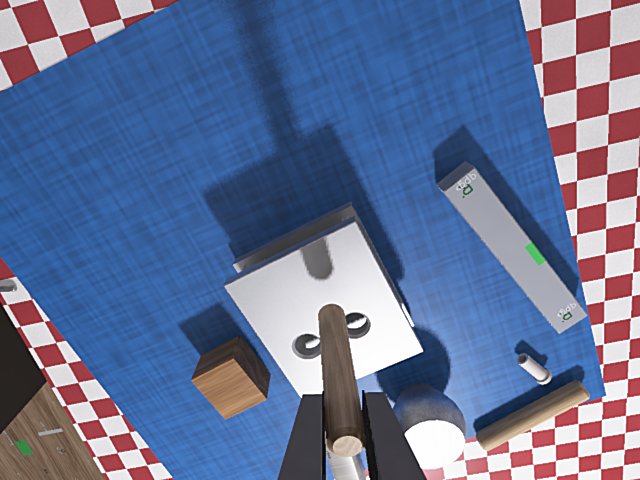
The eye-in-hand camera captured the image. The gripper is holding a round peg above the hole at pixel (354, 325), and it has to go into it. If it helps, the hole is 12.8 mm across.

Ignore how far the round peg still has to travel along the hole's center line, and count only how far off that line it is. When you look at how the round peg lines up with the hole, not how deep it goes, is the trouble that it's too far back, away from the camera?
No
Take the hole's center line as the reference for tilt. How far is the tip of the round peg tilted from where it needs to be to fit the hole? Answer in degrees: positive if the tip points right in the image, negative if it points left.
-2°
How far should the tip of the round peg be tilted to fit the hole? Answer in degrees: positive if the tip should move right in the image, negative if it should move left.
+2°
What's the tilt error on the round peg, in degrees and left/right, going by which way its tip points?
2° left
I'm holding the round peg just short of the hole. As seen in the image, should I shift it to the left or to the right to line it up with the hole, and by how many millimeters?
To the right, 10 mm
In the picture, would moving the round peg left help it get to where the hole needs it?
No
